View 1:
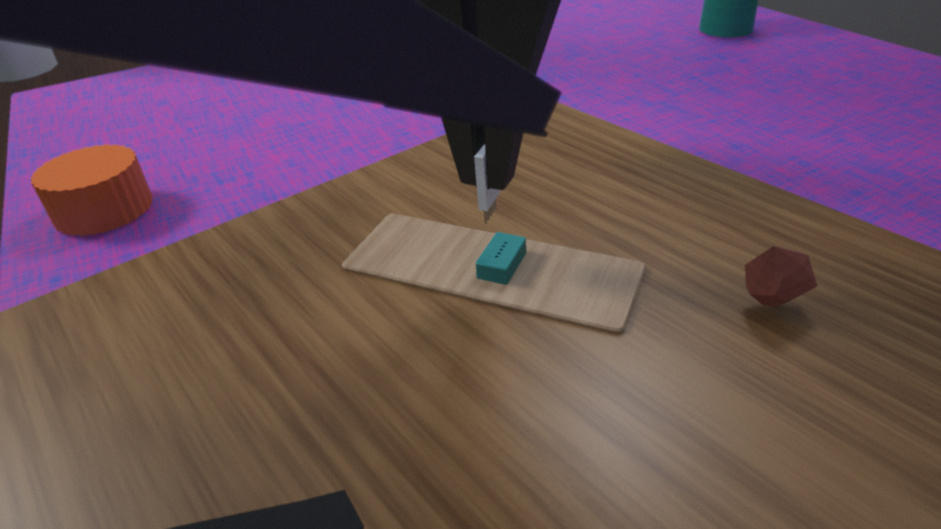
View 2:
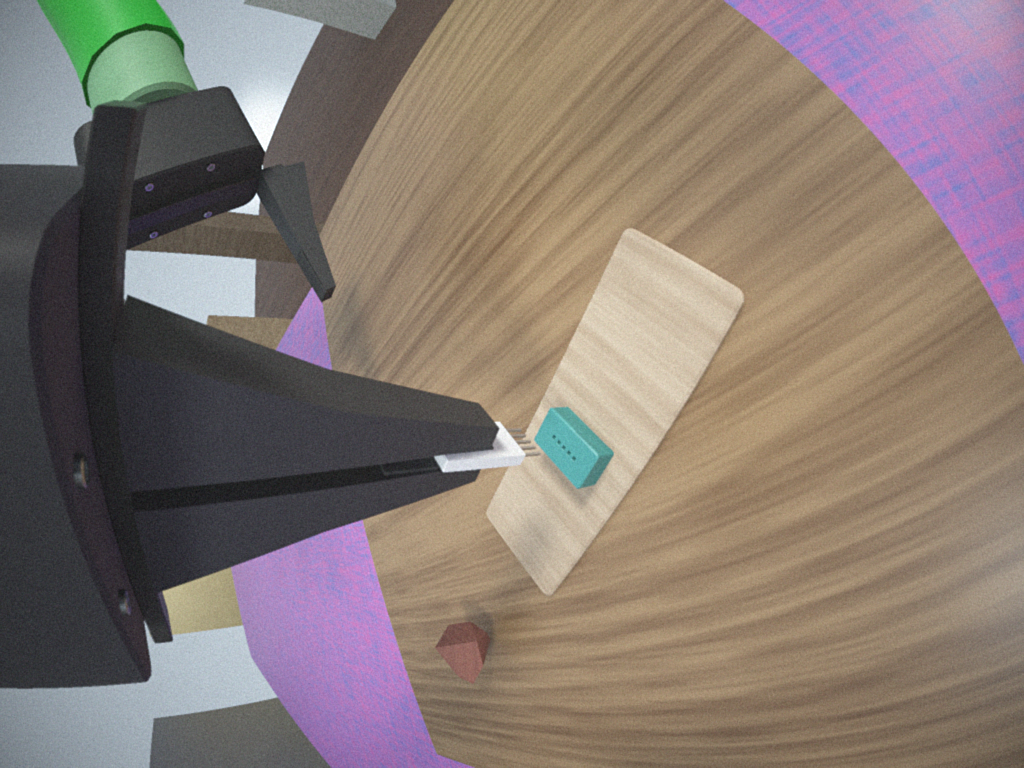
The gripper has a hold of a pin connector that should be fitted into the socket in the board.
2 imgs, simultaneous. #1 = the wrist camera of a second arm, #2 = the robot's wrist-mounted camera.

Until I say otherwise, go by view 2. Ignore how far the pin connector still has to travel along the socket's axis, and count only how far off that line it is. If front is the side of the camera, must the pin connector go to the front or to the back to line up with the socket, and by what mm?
To the back, 3 mm.
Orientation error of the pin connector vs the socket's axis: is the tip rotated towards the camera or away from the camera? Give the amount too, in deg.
2° towards
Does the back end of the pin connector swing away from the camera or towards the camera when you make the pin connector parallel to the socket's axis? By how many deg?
2° towards
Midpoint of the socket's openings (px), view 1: [501, 249]
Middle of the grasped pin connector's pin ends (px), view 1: [490, 216]
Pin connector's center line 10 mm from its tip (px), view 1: [489, 194]
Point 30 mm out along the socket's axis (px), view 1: [499, 185]
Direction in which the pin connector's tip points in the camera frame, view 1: [0.08, 0.77, 0.63]
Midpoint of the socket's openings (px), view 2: [563, 447]
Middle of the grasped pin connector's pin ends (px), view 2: [530, 441]
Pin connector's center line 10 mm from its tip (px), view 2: [501, 443]
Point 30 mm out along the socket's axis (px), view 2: [484, 458]
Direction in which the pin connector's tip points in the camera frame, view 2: [0.78, 0.03, 0.63]
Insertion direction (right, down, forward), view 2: [0.76, 0.00, 0.65]
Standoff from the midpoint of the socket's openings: 16 mm
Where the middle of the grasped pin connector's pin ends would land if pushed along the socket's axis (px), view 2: [568, 437]
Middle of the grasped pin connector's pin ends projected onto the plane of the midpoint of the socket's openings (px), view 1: [492, 248]
